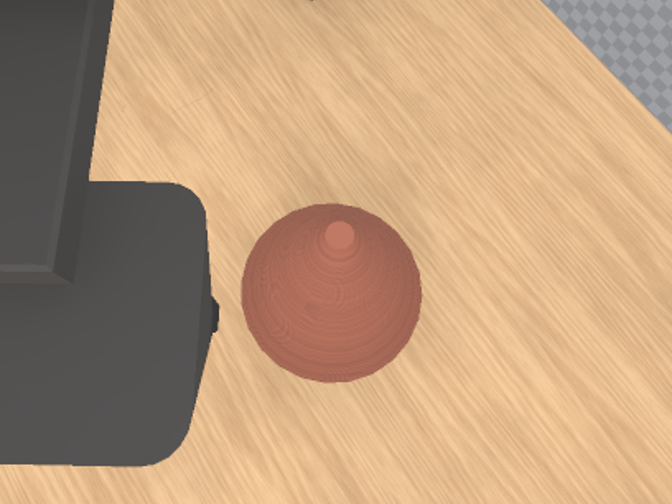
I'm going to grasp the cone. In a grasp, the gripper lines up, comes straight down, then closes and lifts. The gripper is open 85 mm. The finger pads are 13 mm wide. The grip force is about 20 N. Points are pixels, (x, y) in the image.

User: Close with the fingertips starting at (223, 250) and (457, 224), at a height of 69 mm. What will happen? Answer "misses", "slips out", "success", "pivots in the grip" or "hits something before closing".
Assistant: success
